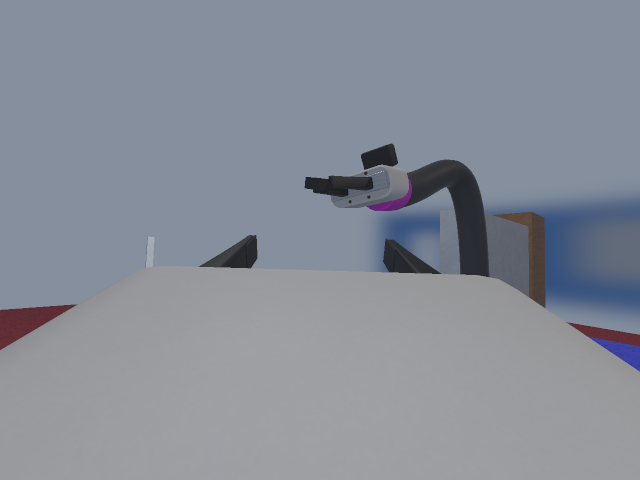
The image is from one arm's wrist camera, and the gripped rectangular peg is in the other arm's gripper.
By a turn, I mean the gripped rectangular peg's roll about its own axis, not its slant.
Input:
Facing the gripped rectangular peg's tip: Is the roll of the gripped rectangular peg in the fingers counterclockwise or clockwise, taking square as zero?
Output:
clockwise
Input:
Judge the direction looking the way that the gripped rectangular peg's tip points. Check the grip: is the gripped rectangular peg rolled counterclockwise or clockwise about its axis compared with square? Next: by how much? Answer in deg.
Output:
18° counterclockwise
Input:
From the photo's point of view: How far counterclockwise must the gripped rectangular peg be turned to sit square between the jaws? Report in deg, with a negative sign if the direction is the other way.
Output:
18
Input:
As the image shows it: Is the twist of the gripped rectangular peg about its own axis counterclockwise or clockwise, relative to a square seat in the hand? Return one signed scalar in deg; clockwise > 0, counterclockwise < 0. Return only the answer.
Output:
18
